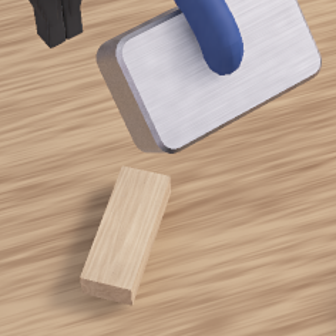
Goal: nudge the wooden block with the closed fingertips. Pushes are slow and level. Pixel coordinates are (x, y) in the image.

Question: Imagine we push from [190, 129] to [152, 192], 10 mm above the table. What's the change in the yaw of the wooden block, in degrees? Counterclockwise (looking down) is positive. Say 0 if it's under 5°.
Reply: 0
